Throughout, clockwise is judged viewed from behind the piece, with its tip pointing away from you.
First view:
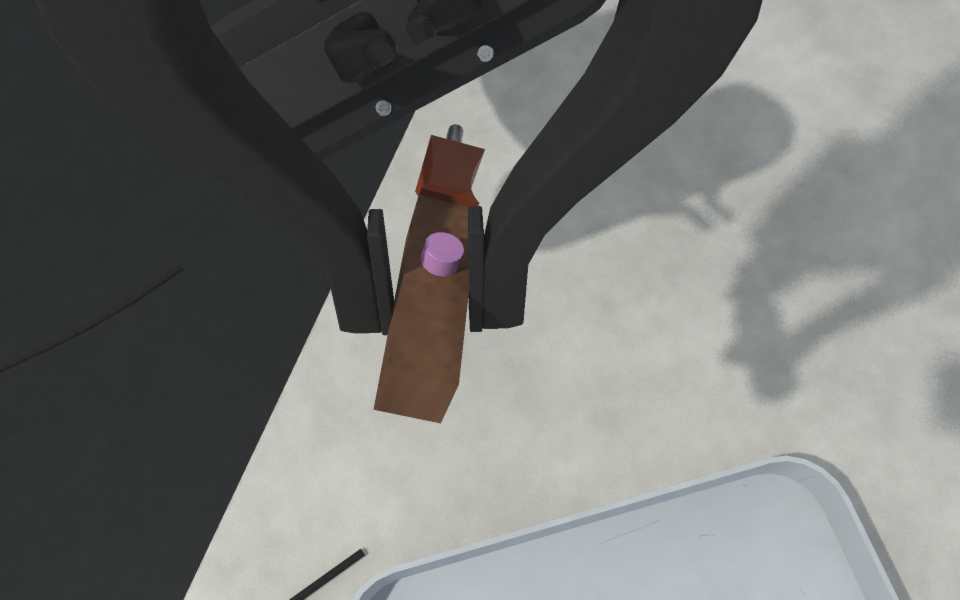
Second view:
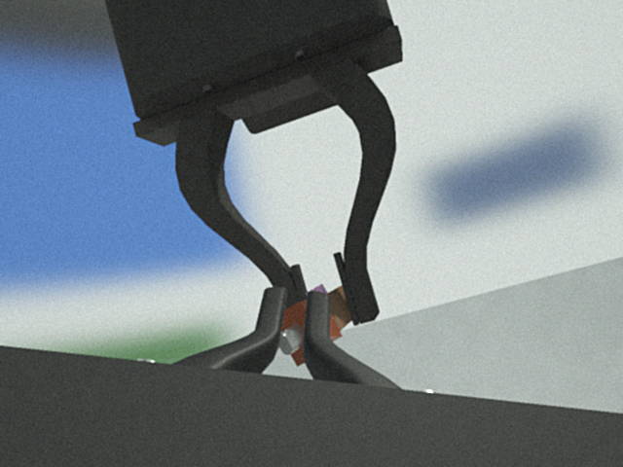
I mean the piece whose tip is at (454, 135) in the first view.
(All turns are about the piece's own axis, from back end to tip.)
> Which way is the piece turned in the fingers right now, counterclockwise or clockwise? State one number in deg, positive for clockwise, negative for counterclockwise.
15
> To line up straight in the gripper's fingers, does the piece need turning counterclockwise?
Yes
